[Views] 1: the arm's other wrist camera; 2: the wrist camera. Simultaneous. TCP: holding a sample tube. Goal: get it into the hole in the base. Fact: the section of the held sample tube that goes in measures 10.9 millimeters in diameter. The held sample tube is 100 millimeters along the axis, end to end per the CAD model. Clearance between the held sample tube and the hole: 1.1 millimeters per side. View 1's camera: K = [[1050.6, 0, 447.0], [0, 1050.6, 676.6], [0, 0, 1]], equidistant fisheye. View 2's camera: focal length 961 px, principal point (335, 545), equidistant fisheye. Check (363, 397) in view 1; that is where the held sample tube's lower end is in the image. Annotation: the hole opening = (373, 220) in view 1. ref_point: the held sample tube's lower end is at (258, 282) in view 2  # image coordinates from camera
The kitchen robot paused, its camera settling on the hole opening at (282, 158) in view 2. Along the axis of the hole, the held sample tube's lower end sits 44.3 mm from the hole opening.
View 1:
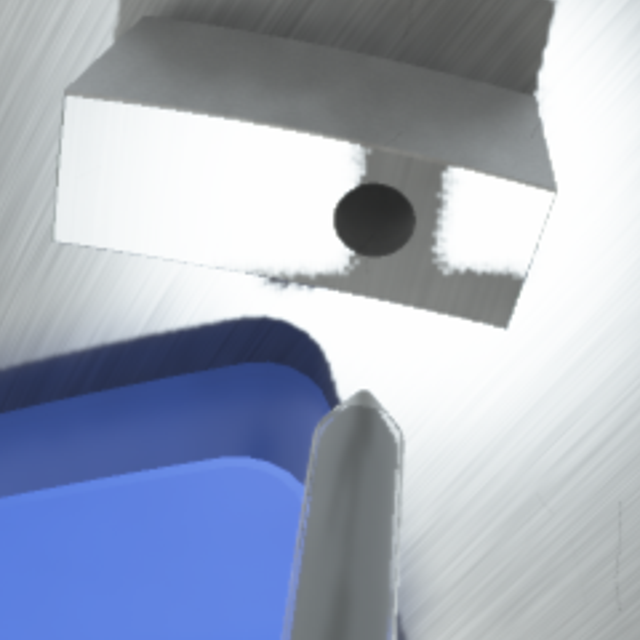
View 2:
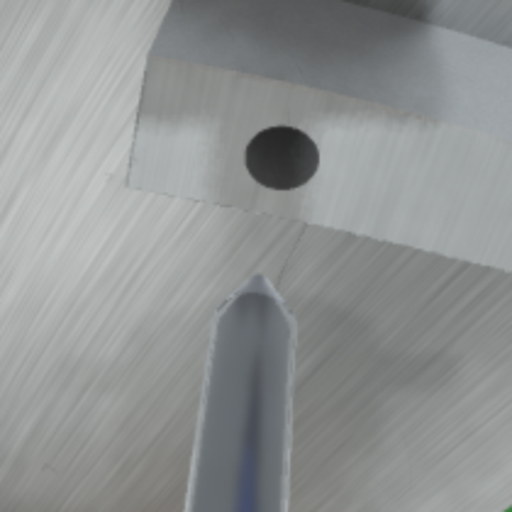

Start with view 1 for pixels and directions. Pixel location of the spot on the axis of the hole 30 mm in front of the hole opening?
(360, 310)
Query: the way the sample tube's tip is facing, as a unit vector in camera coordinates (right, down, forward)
[0.00, -0.75, 0.66]
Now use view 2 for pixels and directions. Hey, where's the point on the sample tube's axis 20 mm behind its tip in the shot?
(248, 379)
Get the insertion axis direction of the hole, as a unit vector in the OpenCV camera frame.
[0.00, -0.78, 0.62]
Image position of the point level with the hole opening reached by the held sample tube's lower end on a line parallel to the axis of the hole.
(274, 135)
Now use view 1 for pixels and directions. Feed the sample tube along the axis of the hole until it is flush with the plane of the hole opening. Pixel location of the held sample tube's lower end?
(381, 246)
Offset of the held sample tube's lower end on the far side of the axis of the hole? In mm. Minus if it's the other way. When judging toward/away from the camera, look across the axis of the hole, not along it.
4.5
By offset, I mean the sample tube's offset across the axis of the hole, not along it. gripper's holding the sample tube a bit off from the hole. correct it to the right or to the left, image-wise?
to the left
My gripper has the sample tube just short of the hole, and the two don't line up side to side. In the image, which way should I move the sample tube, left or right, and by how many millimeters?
Left, 1.8 mm
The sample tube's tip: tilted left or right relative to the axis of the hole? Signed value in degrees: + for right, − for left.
0
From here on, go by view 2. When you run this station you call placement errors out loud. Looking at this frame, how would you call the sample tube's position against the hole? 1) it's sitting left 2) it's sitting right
1
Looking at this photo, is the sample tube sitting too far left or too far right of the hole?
It's sitting too far left.
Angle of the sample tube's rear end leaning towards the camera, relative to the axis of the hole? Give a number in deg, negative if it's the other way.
0
